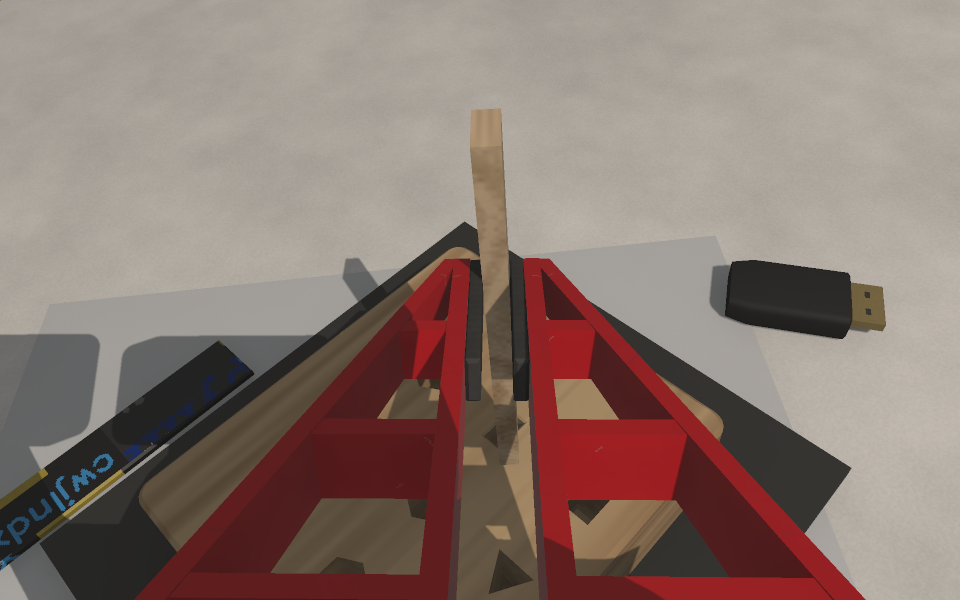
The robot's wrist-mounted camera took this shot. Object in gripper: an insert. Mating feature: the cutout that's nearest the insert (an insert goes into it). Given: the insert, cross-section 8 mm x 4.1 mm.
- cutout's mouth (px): [504, 428]
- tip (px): [508, 447]
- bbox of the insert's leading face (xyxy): [499, 431, 518, 464]
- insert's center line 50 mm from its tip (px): [497, 296]
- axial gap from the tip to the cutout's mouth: 1.3 mm
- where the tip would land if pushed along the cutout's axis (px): [509, 450]
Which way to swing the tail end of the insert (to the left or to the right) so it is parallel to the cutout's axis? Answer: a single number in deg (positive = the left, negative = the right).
0.0
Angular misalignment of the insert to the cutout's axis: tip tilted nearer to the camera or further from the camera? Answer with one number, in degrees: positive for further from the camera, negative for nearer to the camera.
0.0
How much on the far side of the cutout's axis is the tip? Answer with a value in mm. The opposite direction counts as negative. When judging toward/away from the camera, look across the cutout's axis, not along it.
-5.6
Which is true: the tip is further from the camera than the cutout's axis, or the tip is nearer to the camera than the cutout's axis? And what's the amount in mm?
nearer, 5.6 mm
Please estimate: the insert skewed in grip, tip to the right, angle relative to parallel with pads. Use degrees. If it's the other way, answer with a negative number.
2.6
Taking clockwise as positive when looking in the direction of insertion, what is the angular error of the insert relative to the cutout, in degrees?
-43.5°
